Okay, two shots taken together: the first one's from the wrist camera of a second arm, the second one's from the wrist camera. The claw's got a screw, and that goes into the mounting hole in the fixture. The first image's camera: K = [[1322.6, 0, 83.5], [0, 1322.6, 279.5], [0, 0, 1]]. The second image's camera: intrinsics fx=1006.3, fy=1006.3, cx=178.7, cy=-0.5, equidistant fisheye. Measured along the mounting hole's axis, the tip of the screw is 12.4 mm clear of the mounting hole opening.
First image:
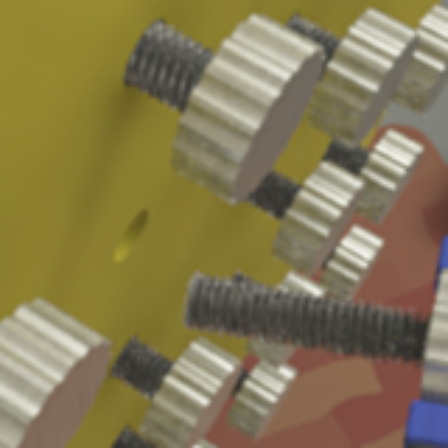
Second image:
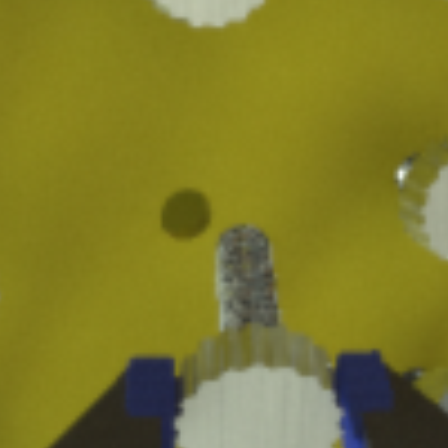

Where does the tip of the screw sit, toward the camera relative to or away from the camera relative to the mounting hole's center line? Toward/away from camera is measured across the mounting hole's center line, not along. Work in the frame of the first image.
toward
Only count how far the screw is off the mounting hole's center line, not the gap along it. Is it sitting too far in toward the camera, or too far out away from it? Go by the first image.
Too far in toward the camera
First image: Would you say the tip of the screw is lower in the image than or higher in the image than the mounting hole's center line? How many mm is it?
lower, 3.6 mm
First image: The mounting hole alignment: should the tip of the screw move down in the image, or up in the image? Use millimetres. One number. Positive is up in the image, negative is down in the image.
+3.6
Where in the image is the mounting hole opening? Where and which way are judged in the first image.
[132, 235]
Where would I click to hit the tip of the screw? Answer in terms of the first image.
[190, 300]
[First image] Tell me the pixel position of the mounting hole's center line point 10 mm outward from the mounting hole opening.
[192, 271]
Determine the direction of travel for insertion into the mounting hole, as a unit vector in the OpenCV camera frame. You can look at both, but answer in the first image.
[-0.82, -0.51, 0.26]
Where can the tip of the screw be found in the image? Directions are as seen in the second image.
[243, 245]
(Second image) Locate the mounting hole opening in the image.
[186, 214]
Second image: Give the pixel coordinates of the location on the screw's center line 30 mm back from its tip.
[254, 376]
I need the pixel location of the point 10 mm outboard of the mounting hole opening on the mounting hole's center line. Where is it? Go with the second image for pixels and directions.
[207, 236]
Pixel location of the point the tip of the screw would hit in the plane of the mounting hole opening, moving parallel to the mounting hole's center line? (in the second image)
[214, 219]
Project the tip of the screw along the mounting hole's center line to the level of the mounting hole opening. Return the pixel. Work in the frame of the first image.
[113, 254]
